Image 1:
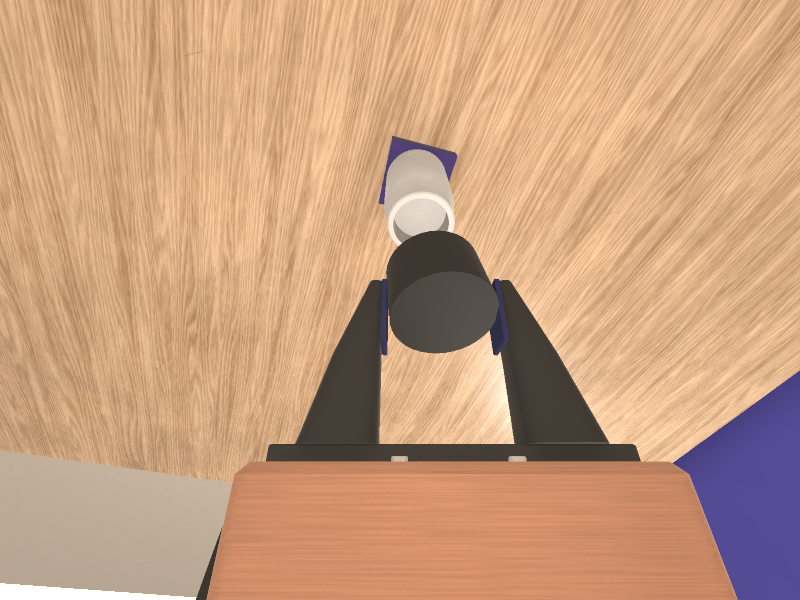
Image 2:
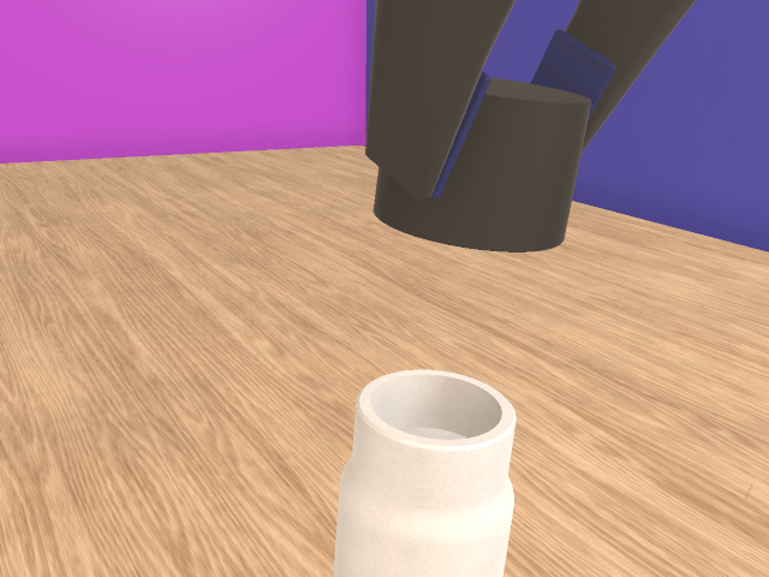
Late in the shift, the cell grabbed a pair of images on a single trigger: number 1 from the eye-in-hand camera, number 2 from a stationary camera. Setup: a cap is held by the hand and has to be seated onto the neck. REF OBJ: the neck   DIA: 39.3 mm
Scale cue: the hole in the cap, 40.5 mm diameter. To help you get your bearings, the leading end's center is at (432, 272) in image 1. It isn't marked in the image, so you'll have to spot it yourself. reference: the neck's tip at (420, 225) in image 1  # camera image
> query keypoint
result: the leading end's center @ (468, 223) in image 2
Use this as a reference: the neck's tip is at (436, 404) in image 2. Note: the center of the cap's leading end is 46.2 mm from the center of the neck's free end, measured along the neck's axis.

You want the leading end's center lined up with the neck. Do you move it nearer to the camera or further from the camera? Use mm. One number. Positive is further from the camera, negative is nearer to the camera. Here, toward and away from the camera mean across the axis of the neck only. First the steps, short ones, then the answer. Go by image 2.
Image 2: leading end at (468, 223), neck at (436, 404)
Image 1: leading end at (432, 272), neck at (420, 225)
Let g be the gap along the axis, d the offset away from image 2's camera, and s the offset to the right in image 2
s ≈ 2.6 mm
In image 2 it looks 41.6 mm out along the axis: 0.88 g + 0.48 d = 41.6
In image 1 it looks 3.0 mm across the axis (right is positive): 0.88 d + 0.48 s = 3.0
Solving: g = 46.2 mm, d = 2.0 mm
Final answer: -2.0
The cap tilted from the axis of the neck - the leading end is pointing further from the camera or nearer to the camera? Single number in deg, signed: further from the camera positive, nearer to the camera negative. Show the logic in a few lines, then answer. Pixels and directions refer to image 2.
If it were straight, the cap would be seen about 73° from end-on
It's seen about 76° from end-on
Its back end leans 76 - 73 = 3° further from the camera, so its leading end points nearer to the camera
Final answer: -3
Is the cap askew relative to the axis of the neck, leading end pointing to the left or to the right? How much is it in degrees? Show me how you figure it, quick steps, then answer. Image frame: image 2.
Leading end at (468, 223)
30 mm back along its center line: (489, 90)
If it were straight, that would be at (483, 90)
The difference has a component of 6.2 px to the right
At about 4.64 px/mm, that's 6.2 / 4.64 = 1.3 mm
Its back end leans asin(1.3 / 30) = 2° that way, so its leading end points to the left
Final answer: left, 2°
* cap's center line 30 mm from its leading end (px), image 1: (443, 314)
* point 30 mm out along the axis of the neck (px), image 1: (423, 252)
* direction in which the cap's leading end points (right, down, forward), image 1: [-0.07, -0.64, 0.77]
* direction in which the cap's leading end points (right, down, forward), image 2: [-0.13, 0.94, 0.31]
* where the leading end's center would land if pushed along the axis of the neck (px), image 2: (447, 402)
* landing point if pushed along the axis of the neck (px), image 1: (426, 226)
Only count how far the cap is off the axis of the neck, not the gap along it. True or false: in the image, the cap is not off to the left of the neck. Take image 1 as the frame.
True
